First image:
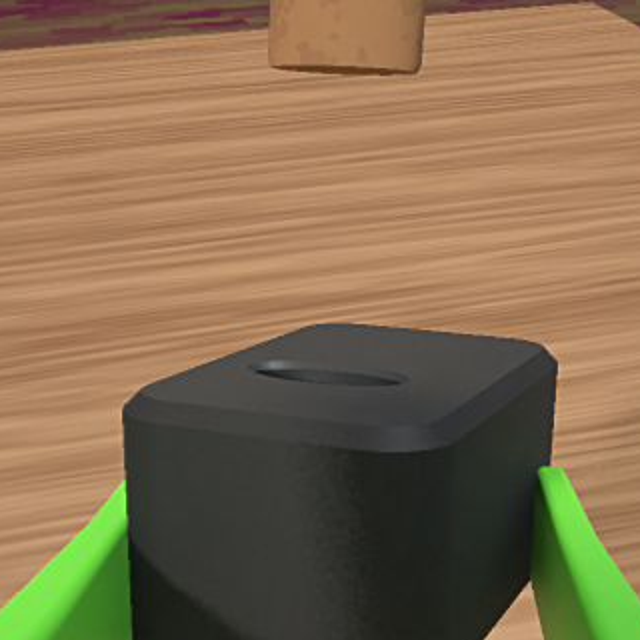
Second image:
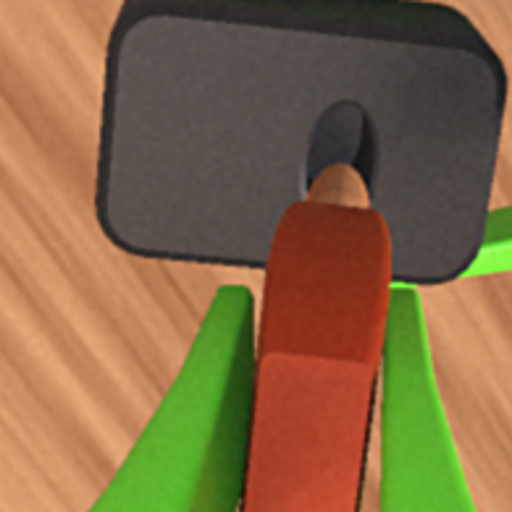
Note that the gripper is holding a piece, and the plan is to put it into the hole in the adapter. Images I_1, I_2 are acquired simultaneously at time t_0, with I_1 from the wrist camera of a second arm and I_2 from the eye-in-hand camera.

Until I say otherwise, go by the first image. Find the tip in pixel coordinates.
(343, 70)
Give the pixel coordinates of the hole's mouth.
(327, 373)
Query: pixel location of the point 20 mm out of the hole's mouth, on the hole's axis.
(331, 64)
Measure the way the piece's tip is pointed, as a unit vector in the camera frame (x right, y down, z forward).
[-0.07, 0.96, 0.25]
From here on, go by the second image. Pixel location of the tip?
(333, 231)
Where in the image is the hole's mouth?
(340, 168)
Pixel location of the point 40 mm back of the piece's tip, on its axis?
(308, 440)
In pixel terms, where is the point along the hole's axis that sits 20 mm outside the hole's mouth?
(356, 236)
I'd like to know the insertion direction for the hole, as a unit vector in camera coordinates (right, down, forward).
[-0.05, -0.36, 0.93]
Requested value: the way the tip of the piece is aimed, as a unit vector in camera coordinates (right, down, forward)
[0.04, -0.34, 0.94]
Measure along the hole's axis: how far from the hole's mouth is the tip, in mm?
20 mm
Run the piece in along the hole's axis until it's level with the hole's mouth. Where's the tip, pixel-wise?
(320, 165)
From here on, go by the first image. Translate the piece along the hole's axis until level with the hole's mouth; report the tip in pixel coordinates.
(338, 368)
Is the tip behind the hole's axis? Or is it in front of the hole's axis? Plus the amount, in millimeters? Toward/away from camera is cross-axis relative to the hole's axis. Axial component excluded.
behind, 2 mm
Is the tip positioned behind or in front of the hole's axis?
behind
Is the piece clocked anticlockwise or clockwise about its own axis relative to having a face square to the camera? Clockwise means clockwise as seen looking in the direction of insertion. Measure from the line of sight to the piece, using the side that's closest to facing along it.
clockwise
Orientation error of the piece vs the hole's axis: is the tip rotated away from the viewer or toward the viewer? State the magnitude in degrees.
toward, 5°
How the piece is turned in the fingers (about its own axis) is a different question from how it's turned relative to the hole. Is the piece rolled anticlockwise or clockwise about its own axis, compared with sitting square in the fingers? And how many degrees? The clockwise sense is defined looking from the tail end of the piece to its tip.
clockwise, 6°
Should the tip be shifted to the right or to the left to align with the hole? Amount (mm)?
left, 1 mm
